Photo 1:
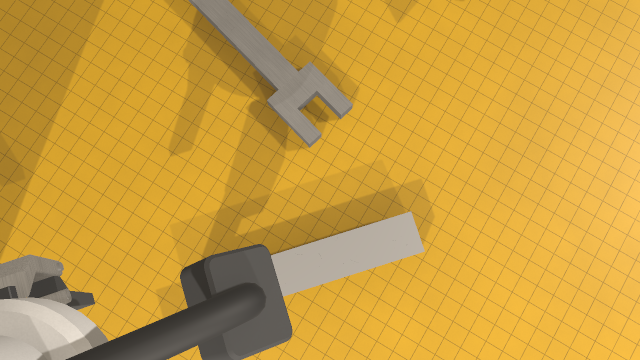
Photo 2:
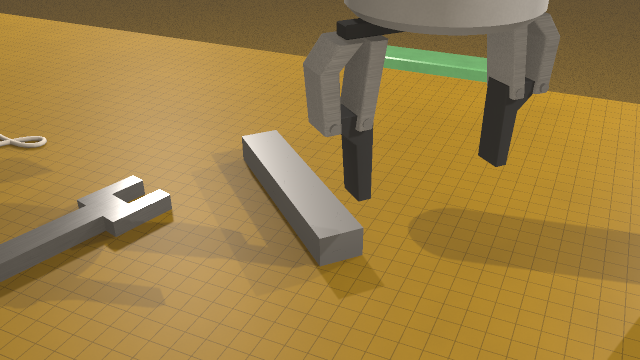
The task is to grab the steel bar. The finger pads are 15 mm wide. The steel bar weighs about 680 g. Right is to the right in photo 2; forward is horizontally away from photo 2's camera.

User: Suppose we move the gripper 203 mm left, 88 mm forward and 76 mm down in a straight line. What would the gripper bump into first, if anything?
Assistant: The wrench
